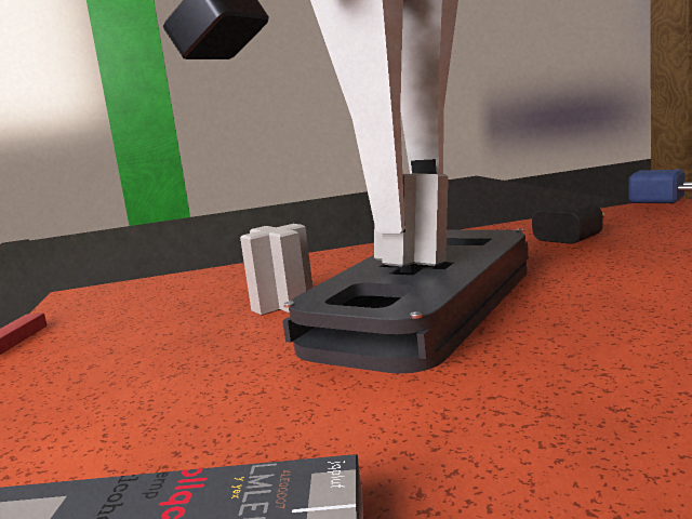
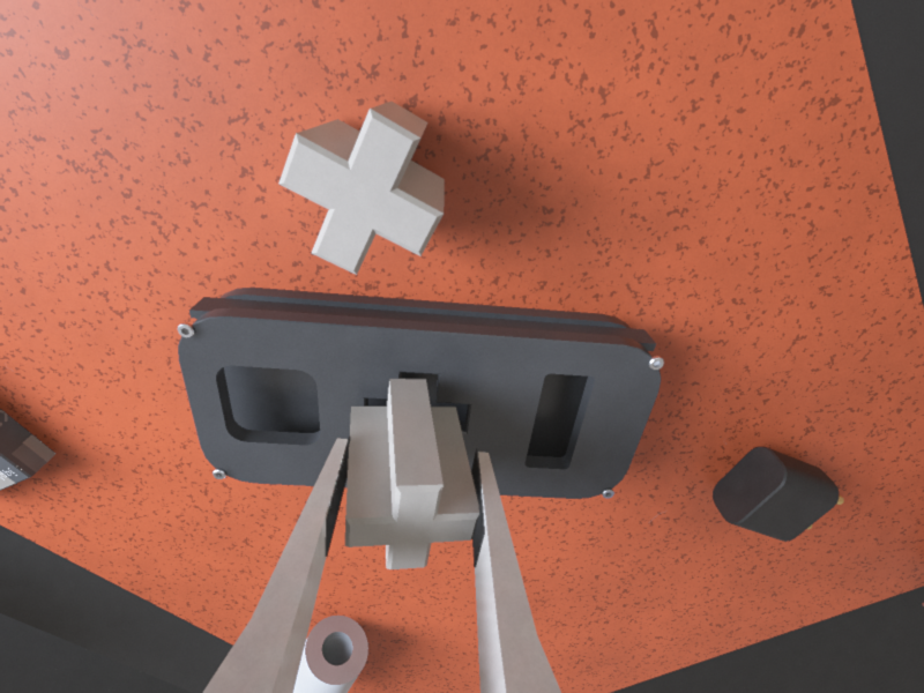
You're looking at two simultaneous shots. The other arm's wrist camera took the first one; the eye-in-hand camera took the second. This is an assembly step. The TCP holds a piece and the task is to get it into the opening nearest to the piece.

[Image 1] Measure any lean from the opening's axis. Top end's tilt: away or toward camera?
away

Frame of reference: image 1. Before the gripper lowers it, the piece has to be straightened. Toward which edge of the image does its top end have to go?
Left

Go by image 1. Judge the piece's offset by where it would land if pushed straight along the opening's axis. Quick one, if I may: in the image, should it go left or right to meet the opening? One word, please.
right

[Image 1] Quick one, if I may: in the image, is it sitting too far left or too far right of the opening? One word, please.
left

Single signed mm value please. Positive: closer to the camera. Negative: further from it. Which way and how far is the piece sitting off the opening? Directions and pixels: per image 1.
3.7

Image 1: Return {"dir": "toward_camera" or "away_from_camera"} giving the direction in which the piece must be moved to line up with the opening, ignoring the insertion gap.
{"dir": "away_from_camera"}
